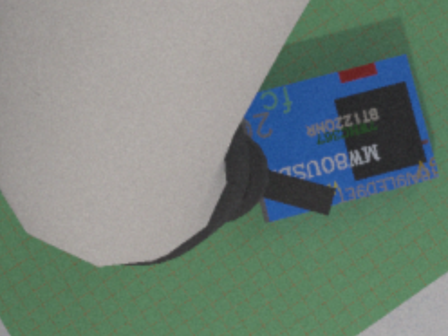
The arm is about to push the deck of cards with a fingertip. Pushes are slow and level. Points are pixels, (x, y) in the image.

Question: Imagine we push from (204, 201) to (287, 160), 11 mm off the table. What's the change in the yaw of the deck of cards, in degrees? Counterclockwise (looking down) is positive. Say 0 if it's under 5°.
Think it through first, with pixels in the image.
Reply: In the image, it goes mostly right.
The center of mass is at (336, 137).
The push's line passes through the center of mass.
Pushing right, through the center of mass, slides it with almost no turn.
Answer: 0
